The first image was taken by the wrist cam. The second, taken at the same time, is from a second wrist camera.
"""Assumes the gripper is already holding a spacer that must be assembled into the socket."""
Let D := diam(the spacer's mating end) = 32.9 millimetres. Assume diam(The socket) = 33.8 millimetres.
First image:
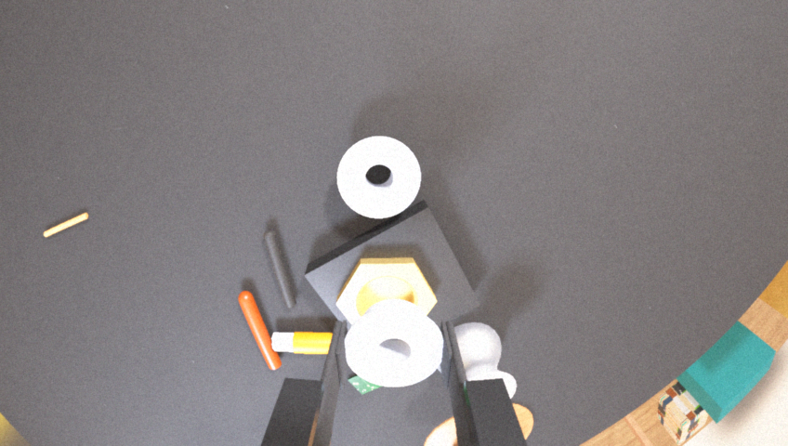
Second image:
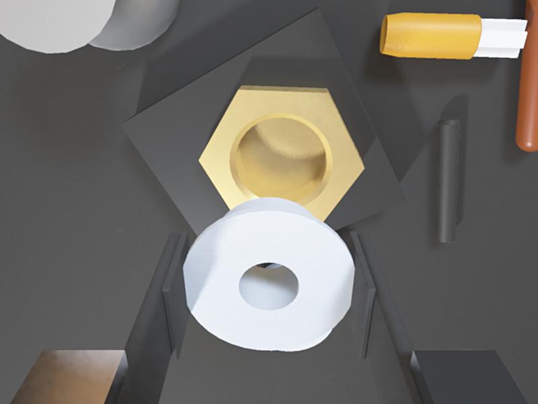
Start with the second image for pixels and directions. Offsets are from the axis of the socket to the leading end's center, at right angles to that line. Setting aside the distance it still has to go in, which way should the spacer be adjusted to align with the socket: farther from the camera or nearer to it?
Nearer
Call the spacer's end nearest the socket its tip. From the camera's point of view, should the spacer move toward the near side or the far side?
Toward the near side.
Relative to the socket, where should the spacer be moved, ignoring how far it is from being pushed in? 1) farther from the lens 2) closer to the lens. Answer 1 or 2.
2
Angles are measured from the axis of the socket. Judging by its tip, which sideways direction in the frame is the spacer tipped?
Left
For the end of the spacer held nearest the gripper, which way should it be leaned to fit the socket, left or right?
left
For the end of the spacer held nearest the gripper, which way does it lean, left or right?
right
